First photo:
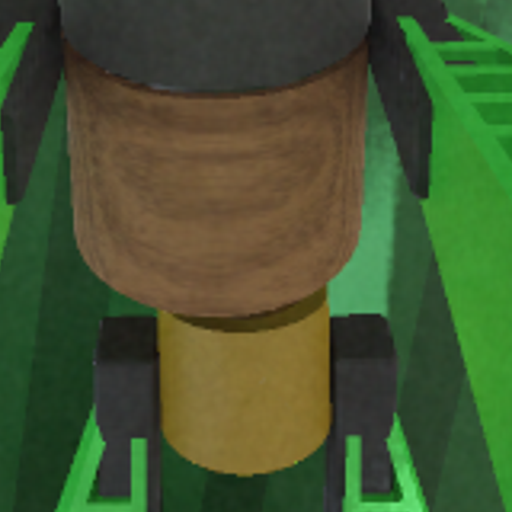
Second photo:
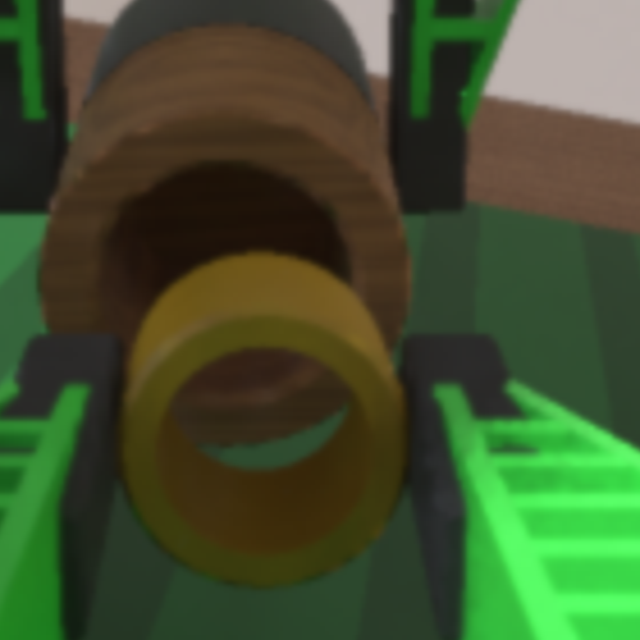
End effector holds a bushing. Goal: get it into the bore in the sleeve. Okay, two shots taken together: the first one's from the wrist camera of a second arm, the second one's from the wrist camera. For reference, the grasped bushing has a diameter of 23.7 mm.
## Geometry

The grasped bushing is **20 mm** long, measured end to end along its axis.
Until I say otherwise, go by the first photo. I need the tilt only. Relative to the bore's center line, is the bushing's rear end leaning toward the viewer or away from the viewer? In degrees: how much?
toward, 13.2 deg
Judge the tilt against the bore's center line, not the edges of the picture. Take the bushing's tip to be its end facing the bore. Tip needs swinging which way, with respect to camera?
Toward the camera.
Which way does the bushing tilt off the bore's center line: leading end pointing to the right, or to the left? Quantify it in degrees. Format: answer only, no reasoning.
left, 1.1 deg
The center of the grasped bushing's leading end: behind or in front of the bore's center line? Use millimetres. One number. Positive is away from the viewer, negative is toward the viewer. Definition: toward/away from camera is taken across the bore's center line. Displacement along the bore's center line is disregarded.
3
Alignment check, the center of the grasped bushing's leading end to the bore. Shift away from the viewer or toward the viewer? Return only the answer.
toward
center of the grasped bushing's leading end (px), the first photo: (242, 286)
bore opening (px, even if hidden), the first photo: (217, 216)
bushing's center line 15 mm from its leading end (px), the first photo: (245, 389)
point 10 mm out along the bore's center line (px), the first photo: (218, 278)
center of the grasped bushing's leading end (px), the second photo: (259, 379)
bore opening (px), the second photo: (224, 288)
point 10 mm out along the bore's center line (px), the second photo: (223, 336)
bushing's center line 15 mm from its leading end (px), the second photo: (263, 432)
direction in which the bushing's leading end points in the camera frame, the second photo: [-0.03, -0.16, 0.99]
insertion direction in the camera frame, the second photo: [-0.02, -0.38, 0.92]
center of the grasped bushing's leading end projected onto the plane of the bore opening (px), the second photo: (258, 311)
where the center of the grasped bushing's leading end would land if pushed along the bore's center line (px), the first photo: (242, 203)
